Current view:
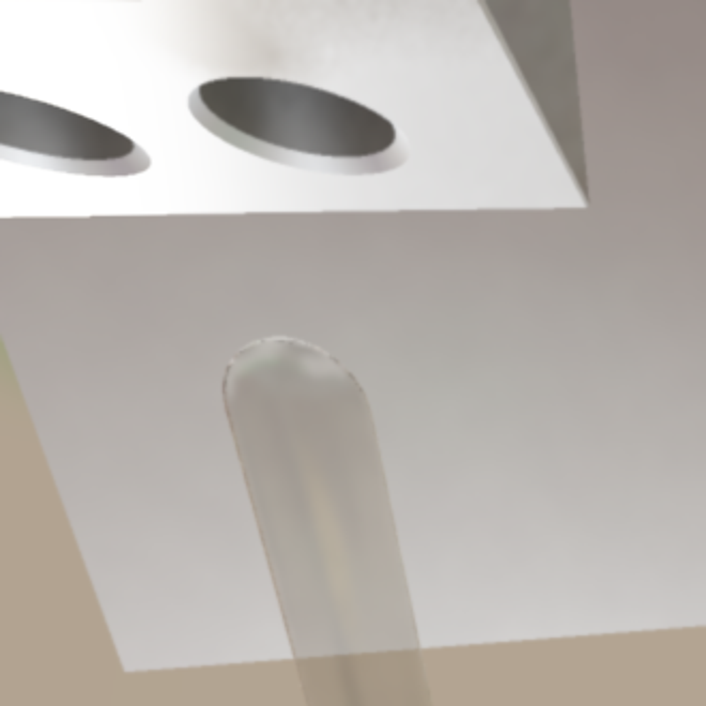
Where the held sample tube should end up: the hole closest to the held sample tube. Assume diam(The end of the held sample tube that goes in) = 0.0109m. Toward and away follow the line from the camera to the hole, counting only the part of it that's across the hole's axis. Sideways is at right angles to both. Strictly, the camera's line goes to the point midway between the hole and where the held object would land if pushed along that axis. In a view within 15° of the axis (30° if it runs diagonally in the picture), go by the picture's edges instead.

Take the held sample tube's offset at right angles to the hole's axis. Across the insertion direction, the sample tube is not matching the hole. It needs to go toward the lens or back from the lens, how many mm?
Back from the lens, 6.5 mm.
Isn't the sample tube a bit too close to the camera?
Yes
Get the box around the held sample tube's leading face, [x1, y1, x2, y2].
[269, 336, 299, 342]
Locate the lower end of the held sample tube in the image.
(284, 340)
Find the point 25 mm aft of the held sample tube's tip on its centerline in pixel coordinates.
(355, 635)
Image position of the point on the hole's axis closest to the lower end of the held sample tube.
(354, 359)
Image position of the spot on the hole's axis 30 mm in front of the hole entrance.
(384, 502)
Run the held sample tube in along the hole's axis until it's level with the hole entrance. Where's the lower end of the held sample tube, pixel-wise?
(221, 77)
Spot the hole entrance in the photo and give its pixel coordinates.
(306, 132)
